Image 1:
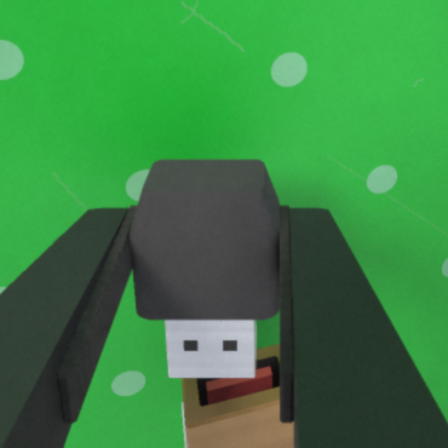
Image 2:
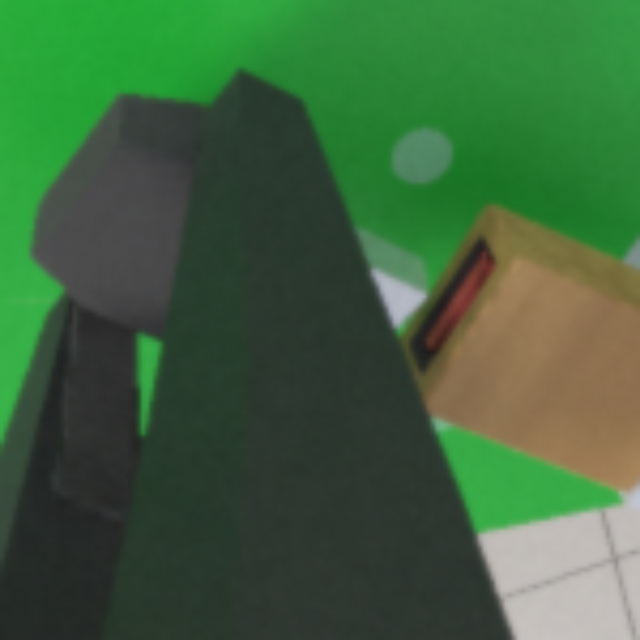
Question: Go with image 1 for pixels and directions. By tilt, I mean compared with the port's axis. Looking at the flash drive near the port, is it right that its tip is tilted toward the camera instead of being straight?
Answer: Yes
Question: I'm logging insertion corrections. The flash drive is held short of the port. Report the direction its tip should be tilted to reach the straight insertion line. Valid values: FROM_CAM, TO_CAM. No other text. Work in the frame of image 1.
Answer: FROM_CAM
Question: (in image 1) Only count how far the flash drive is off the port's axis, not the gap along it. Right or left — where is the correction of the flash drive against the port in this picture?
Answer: Right
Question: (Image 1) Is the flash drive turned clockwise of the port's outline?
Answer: Yes.
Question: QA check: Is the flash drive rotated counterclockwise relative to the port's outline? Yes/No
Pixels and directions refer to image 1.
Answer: No
